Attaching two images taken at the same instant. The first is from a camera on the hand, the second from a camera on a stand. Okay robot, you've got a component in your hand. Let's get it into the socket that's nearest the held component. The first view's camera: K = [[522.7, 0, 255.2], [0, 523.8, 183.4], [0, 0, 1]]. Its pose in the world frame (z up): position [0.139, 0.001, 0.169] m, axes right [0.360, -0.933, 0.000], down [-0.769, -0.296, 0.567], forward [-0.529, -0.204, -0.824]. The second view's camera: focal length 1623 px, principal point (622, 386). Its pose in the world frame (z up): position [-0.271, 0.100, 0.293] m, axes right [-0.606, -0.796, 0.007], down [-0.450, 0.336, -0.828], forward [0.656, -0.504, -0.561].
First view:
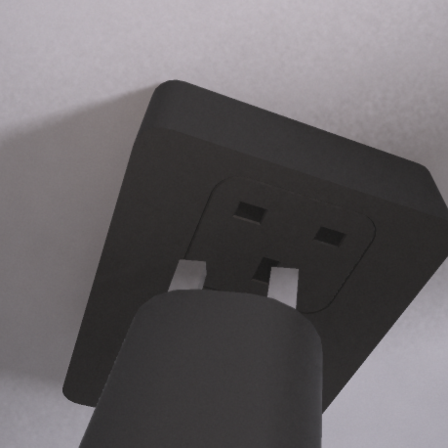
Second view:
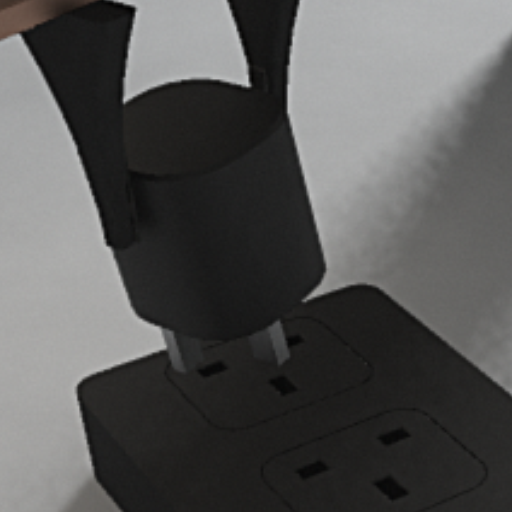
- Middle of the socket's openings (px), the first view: (276, 251)
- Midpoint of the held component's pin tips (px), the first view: (239, 298)
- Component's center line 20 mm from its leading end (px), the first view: (226, 364)
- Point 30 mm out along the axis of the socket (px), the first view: (280, 345)
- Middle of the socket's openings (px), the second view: (269, 371)
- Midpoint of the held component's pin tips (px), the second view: (249, 350)
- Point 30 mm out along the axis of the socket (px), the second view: (255, 268)
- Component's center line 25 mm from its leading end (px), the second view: (224, 265)
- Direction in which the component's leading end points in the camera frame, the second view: [0.10, 0.78, 0.62]
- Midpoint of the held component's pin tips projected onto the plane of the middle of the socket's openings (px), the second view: (255, 393)
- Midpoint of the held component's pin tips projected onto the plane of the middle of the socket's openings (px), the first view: (240, 263)

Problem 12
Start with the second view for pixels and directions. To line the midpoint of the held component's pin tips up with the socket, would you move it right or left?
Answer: Right

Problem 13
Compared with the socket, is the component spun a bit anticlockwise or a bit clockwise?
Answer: anticlockwise

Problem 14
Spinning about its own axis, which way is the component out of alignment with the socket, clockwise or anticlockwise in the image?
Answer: It's out anticlockwise.

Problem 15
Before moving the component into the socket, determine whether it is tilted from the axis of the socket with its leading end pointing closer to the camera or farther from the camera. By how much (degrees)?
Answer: 3° farther

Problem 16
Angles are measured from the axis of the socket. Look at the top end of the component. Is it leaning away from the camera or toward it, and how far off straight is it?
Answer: Toward the camera, 3 degrees

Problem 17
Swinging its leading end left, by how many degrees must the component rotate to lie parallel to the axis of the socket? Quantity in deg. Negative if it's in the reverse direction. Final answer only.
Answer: 7

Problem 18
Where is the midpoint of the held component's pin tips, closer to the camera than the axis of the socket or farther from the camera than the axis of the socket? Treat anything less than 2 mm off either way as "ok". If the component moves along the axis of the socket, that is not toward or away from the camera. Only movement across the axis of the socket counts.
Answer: Closer

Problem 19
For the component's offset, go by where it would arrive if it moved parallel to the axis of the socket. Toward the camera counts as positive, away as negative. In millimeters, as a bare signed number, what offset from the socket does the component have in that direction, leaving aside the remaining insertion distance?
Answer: 9.5

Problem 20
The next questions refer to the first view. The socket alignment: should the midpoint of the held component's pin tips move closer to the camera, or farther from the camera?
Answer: Closer

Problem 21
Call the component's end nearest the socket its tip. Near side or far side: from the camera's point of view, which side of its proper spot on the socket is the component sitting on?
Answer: Far side
